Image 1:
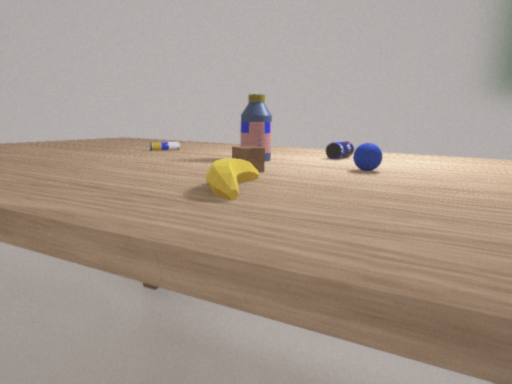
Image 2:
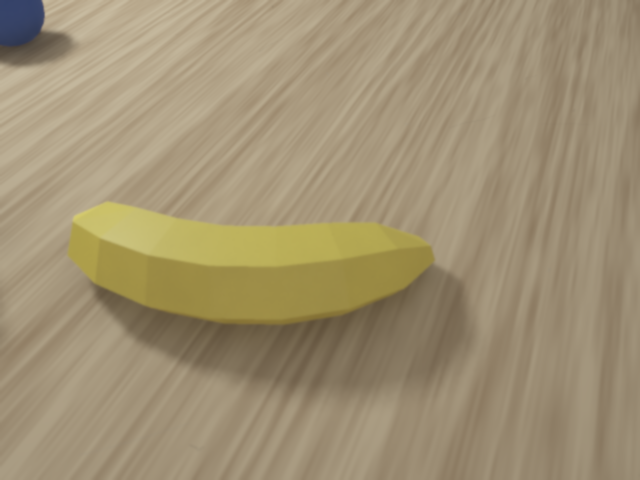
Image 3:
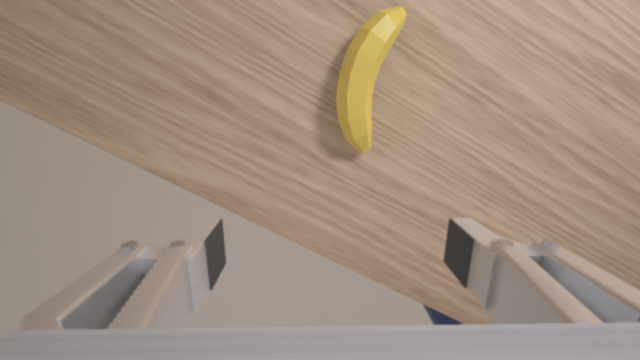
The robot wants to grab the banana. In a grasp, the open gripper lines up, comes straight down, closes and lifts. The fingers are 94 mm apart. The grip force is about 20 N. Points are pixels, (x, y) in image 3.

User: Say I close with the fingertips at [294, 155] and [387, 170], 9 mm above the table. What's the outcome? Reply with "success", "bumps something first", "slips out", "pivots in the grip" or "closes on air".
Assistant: closes on air
